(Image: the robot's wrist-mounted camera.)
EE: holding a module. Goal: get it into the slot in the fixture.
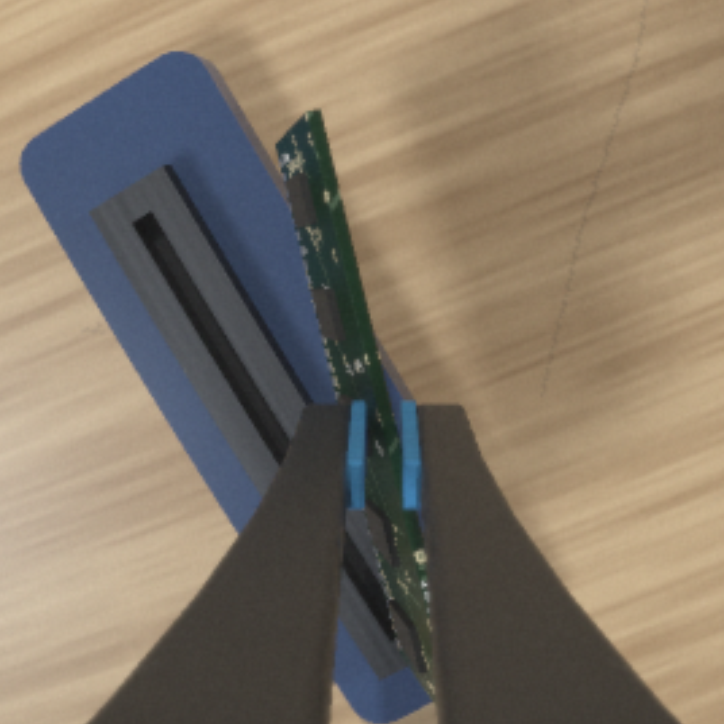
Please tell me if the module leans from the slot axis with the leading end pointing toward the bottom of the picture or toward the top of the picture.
down
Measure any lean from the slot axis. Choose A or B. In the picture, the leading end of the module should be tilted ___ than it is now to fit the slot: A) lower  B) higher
B
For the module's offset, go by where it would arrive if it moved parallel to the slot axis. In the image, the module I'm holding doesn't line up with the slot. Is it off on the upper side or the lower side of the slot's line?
upper
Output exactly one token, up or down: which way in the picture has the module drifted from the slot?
up
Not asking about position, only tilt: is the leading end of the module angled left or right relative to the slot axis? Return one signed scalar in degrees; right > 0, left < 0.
-13
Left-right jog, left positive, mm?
11.4 mm
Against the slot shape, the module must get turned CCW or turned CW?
CCW
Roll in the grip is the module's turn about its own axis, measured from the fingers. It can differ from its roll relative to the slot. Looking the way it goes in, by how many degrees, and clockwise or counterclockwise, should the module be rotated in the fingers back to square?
It should be rotated 14° clockwise back to square.
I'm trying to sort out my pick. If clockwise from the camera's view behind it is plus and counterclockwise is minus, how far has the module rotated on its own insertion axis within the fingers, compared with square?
-14°
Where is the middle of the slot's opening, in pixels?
(272, 434)
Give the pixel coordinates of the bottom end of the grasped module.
(343, 404)
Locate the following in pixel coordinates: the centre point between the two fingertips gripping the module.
(383, 420)
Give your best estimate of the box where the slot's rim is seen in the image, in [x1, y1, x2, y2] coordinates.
[131, 210, 410, 642]
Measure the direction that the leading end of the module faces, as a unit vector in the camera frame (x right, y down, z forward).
[-0.18, -0.01, 0.98]
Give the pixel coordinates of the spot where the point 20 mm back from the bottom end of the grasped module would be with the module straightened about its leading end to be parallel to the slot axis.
(331, 440)
